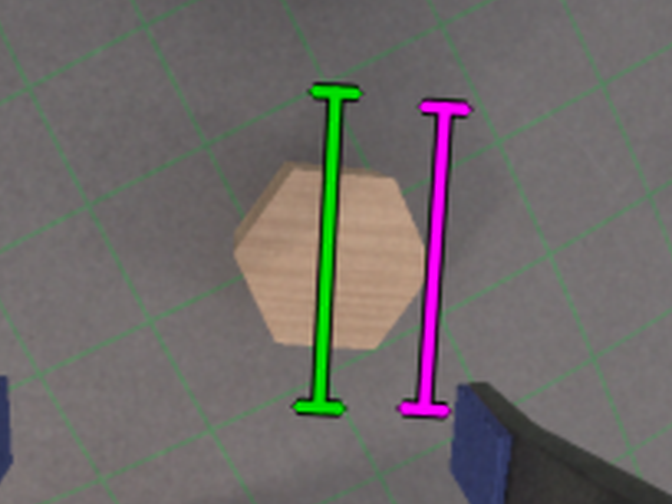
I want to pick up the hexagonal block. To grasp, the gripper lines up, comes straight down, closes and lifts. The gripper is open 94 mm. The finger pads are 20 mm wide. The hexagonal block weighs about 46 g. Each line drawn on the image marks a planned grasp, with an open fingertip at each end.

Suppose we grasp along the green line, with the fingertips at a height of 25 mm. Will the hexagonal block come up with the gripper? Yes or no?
Yes
